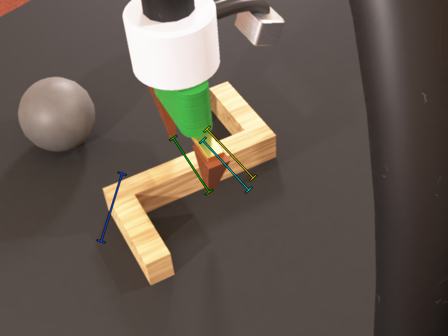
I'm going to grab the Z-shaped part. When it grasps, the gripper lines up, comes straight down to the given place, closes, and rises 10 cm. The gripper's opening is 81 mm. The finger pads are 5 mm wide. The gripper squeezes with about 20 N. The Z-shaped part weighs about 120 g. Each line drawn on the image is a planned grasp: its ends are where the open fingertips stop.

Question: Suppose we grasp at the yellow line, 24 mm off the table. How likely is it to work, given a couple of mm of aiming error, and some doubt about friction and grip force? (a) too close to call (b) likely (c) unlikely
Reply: b
